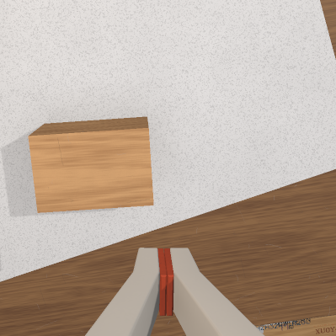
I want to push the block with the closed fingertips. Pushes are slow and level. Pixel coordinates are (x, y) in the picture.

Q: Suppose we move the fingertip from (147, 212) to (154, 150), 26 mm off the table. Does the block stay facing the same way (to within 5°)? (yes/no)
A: no

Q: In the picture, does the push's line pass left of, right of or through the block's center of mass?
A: Right of it

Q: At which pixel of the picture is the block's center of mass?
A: (95, 161)

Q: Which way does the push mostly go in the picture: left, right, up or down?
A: up
